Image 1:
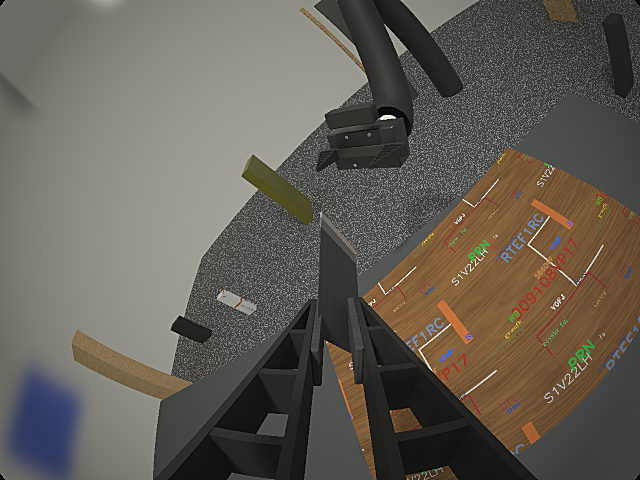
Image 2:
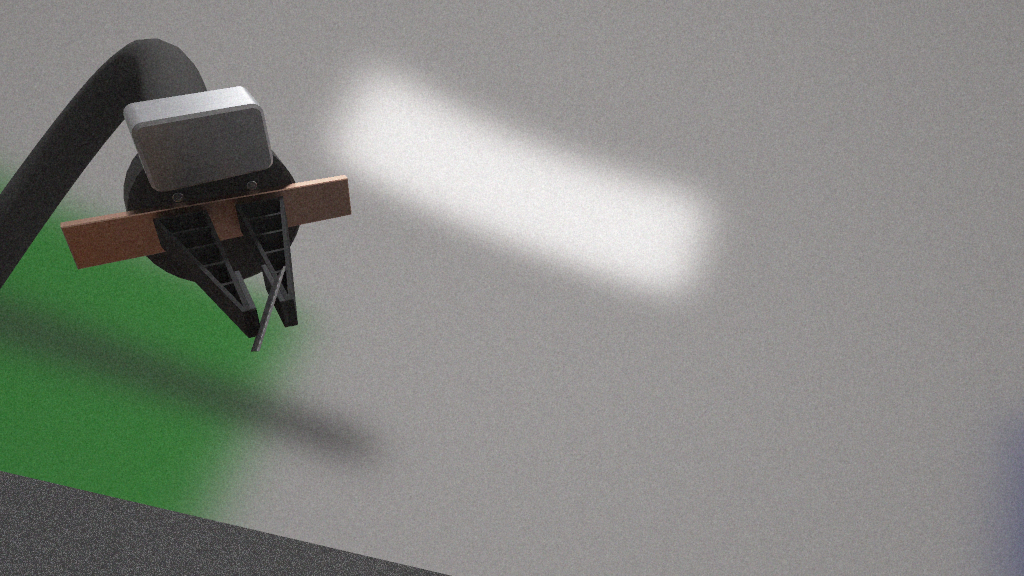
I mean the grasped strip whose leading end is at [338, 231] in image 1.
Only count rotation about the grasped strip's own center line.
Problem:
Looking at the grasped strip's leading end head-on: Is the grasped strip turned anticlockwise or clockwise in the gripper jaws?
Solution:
clockwise

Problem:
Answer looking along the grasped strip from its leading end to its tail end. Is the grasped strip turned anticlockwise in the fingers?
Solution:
no
